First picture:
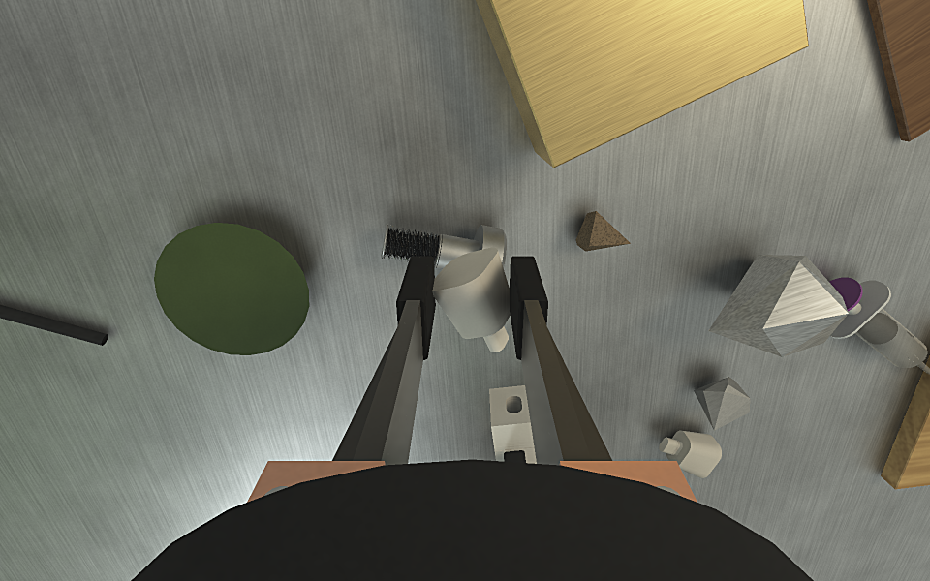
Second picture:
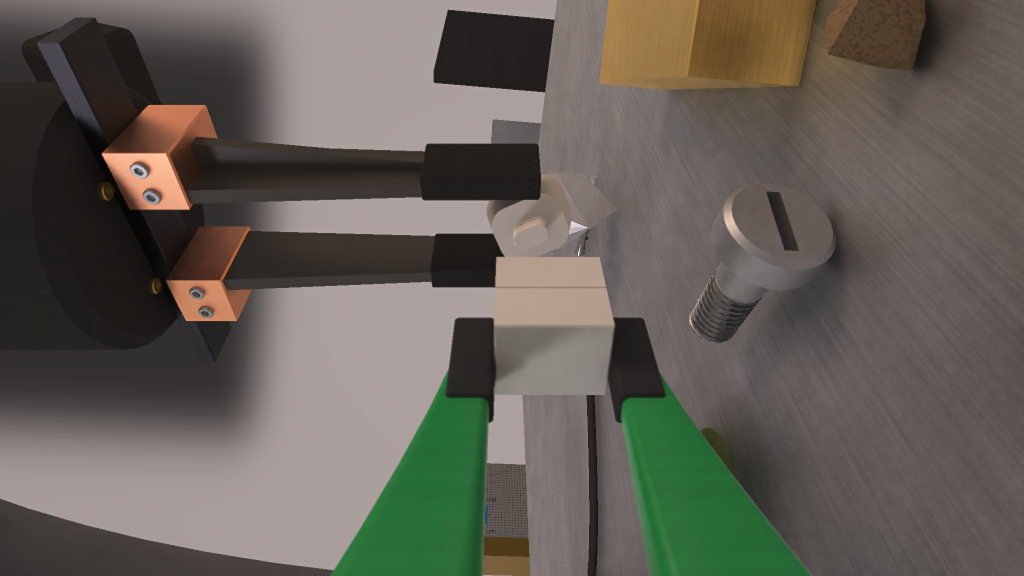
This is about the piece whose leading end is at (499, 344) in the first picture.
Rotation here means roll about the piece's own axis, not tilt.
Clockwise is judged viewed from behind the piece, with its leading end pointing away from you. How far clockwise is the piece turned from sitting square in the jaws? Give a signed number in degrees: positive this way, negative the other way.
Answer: +24
